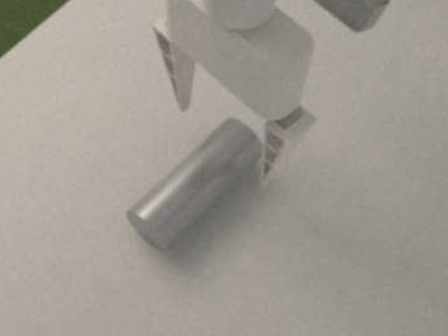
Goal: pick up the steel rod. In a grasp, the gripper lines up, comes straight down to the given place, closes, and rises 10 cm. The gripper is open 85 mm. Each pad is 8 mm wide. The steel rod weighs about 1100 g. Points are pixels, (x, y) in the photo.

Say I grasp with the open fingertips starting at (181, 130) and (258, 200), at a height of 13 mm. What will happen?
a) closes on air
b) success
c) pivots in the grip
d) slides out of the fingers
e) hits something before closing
c
